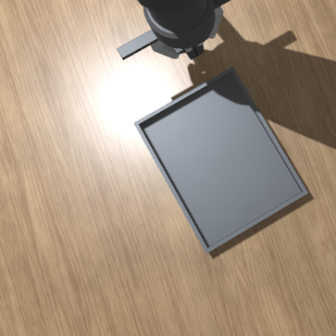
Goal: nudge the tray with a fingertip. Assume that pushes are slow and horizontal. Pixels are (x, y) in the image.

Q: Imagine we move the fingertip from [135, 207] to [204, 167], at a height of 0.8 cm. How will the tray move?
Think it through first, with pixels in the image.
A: In the image, it goes mostly right.
The center of mass is at [220, 158].
The push's line passes through the center of mass.
Pushing right, through the center of mass, slides it with almost no turn.
Answer: It slides along with almost no turn.
